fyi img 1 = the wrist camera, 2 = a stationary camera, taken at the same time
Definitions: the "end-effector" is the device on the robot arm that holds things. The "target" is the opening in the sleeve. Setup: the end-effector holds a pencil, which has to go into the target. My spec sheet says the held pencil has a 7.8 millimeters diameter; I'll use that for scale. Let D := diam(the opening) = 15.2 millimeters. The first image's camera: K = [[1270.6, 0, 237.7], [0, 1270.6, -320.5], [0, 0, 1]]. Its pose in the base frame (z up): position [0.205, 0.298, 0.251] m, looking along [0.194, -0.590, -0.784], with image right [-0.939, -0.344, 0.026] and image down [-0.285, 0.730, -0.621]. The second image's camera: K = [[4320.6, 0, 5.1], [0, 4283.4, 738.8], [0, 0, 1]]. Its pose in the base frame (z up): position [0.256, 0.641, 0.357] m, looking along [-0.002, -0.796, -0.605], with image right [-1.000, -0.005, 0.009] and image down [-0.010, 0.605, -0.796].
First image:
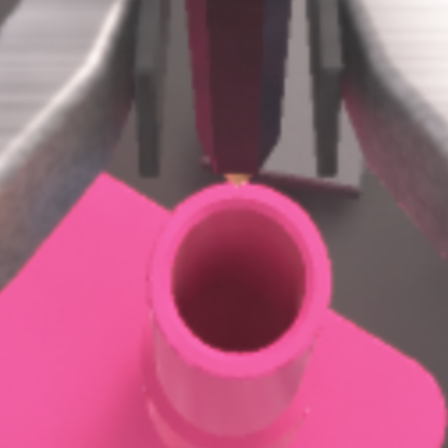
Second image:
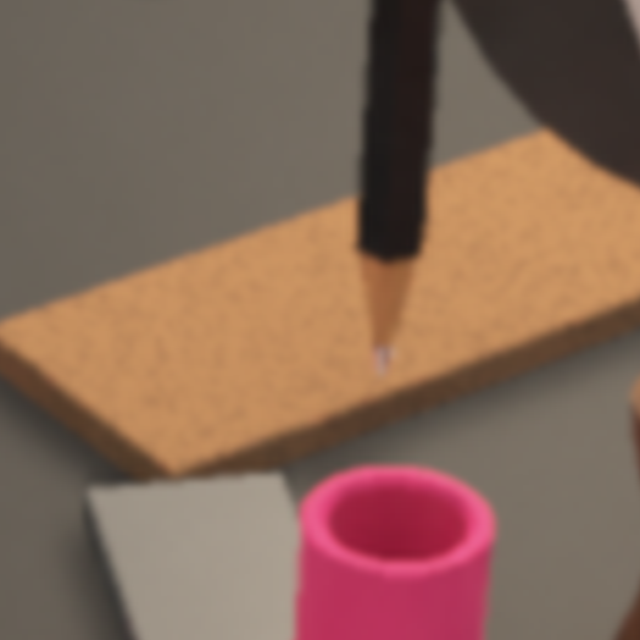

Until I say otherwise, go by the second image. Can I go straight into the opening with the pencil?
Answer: No. Tilt the pencil's rear end 3° away from the camera, pivoting on its lower end. Shift the pencil 2.8 mm right and 4.8 mm toward the camera. Then slide it straight in.
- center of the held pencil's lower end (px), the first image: [238, 183]
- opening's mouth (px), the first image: [238, 276]
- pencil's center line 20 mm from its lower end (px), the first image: [238, 125]
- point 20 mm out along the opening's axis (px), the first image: [244, 225]
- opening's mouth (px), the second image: [397, 518]
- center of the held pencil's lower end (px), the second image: [381, 373]
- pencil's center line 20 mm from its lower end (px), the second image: [392, 213]
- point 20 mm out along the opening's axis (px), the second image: [409, 359]
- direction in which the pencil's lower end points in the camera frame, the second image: [0.00, 0.76, 0.64]
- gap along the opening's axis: 15.0 mm
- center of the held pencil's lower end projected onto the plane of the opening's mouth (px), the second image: [372, 492]
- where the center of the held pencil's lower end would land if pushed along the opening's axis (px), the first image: [234, 224]
